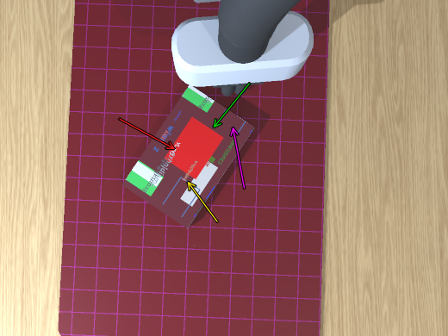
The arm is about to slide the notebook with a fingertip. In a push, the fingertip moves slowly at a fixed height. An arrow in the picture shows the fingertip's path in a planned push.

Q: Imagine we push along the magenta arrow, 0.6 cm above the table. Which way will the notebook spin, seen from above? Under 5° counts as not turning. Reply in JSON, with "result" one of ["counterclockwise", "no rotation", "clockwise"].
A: {"result": "counterclockwise"}
